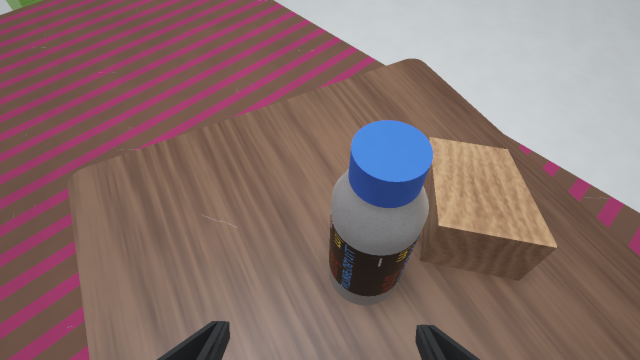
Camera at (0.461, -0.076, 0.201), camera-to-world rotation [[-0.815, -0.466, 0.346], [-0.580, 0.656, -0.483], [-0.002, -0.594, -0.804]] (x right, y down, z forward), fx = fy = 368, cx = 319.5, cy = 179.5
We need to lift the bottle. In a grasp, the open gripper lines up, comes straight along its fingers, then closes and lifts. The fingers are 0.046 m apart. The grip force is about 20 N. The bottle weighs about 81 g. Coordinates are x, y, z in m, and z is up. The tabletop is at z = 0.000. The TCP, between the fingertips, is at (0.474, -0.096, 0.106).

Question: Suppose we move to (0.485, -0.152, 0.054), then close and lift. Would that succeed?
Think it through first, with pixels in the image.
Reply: Open fingertips: (322, 239) and (425, 240)
Their height above the table: 0.054 m
Way in: clear.
The fingers overlap it by 0.018 m from their tips.
Width at the pads: 0.036 m
Once gripped, the pads press on it about 25° from head-on.
Weight: about 81 g
Center of mass: (372, 231)
The pads can hold that.
Answer: Yes.
